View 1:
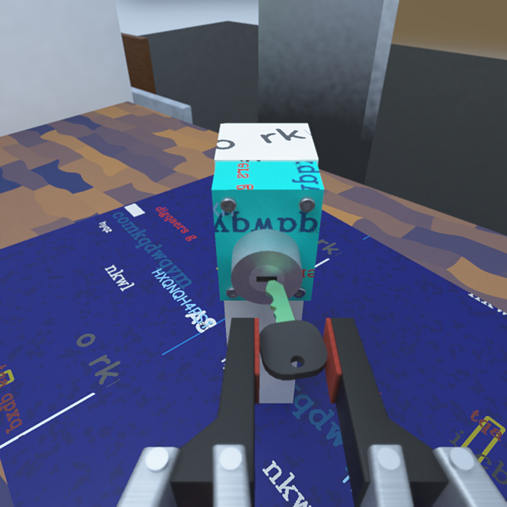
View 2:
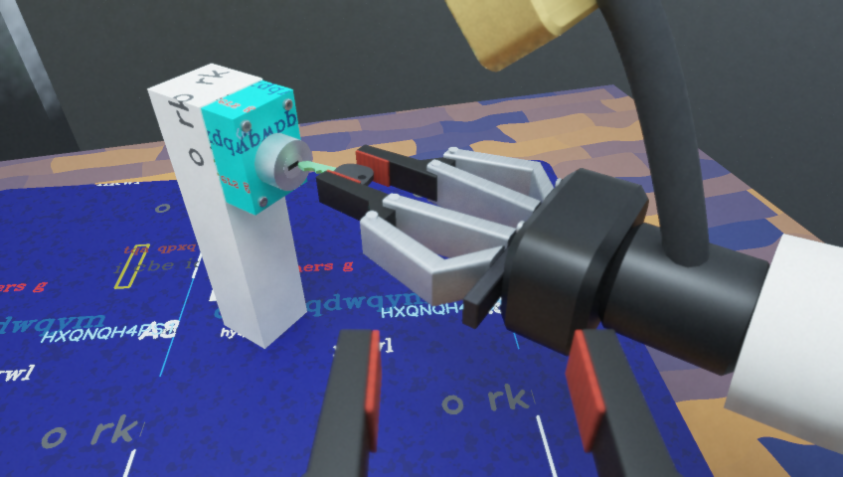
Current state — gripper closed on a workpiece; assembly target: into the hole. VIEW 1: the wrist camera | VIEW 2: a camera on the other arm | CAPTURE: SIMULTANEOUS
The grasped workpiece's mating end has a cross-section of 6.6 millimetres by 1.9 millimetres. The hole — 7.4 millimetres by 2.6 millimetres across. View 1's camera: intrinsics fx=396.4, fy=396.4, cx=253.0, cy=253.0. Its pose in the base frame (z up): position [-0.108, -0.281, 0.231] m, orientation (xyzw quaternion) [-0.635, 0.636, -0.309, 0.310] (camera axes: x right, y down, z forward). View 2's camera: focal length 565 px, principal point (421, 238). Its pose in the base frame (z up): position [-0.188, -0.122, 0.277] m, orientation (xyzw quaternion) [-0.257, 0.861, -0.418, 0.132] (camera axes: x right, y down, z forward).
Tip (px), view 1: (271, 282)
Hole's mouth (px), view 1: (266, 279)
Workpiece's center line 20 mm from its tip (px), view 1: (285, 325)
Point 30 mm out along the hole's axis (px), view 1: (269, 346)
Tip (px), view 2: (299, 164)
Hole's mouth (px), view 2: (293, 165)
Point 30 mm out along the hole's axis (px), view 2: (340, 183)
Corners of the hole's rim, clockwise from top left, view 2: (287, 166), (298, 160), (299, 164), (288, 171)
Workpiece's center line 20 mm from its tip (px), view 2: (335, 173)
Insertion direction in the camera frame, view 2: [-0.83, -0.33, 0.44]
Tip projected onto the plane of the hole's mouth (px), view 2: (295, 163)
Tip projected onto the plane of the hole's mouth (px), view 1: (271, 277)

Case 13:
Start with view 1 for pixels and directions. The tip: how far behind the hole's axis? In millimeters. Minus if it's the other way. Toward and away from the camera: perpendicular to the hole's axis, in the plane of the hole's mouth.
-0.5

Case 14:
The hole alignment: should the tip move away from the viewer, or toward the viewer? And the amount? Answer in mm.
Away, 0.5 mm

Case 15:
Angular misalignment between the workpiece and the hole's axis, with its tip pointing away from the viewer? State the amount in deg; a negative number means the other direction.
-1

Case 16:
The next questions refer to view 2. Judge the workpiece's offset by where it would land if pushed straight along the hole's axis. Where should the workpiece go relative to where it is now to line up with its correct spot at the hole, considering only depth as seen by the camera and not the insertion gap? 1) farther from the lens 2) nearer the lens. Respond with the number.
2

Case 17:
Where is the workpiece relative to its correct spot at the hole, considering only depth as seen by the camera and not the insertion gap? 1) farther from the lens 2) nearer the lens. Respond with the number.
1

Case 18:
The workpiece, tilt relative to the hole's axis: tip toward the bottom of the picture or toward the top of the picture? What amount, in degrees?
Down, 6°
